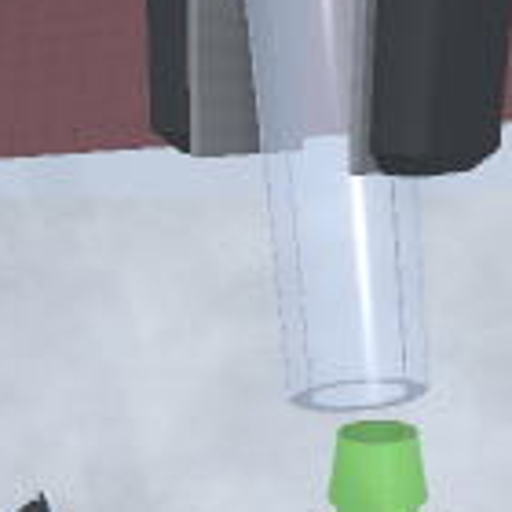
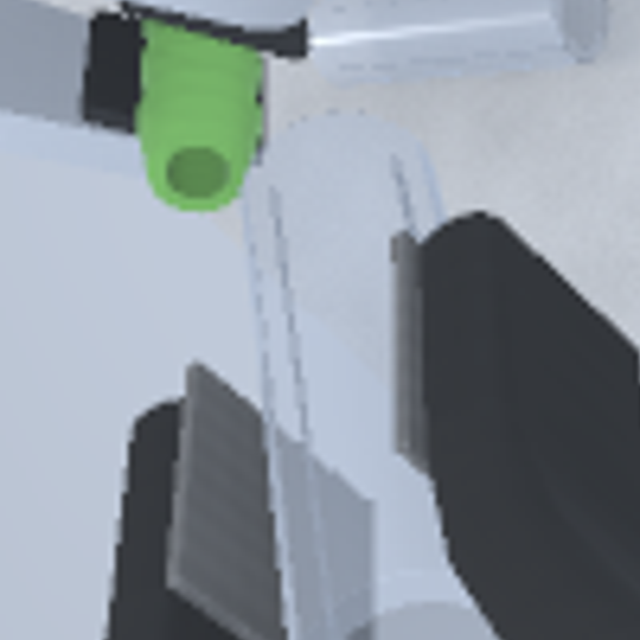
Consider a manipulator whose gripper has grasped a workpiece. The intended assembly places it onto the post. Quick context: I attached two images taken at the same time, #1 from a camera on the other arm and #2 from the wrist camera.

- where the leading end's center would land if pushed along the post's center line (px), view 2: (338, 187)
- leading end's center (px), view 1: (359, 394)
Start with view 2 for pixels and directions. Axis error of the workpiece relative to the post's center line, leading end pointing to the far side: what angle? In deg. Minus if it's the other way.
3
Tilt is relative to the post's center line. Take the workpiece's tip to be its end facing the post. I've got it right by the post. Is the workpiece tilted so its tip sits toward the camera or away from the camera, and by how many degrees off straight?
Tip away from the camera, 3°
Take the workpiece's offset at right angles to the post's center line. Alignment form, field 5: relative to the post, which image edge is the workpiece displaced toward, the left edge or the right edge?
Right edge
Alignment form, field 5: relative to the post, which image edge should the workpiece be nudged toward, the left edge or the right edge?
Left edge
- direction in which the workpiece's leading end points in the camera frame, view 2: [-0.11, -0.49, 0.86]
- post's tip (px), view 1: (377, 431)
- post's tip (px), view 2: (197, 172)
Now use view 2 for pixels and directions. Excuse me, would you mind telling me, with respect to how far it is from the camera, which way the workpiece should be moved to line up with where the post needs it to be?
Nearer the camera
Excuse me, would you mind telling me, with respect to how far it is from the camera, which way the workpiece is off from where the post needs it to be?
Too far from the camera
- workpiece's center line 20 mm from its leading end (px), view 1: (342, 187)
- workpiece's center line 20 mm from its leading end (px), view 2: (370, 368)
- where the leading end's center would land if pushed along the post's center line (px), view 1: (359, 401)
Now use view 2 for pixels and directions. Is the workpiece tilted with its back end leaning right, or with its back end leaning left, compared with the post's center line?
right
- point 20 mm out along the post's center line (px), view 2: (192, 360)
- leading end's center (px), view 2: (338, 193)
